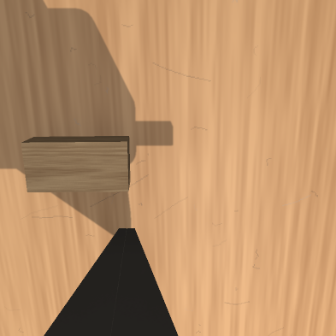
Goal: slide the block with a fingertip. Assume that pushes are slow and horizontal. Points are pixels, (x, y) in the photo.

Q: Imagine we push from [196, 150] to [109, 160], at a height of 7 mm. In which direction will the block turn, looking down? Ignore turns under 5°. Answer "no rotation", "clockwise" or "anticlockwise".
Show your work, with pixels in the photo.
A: In the photo, it goes mostly left.
The center of mass is at [79, 163].
The push's line passes through the center of mass.
Pushing left, through the center of mass, slides it with almost no turn.
Answer: no rotation
